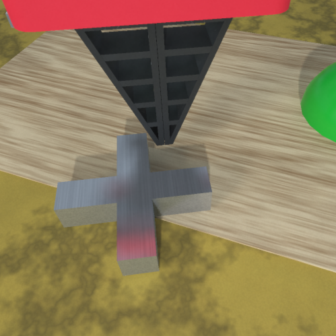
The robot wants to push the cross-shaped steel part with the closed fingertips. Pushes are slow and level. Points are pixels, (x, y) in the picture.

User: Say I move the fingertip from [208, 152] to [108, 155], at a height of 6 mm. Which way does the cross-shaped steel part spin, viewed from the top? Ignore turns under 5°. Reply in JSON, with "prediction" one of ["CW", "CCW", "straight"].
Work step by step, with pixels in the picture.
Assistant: In the picture, it goes mostly left.
The center of mass is at [135, 196].
The push's line passes above the center of mass.
Pushing left, above the center of mass, turns it counterclockwise.
Answer: {"prediction": "CCW"}
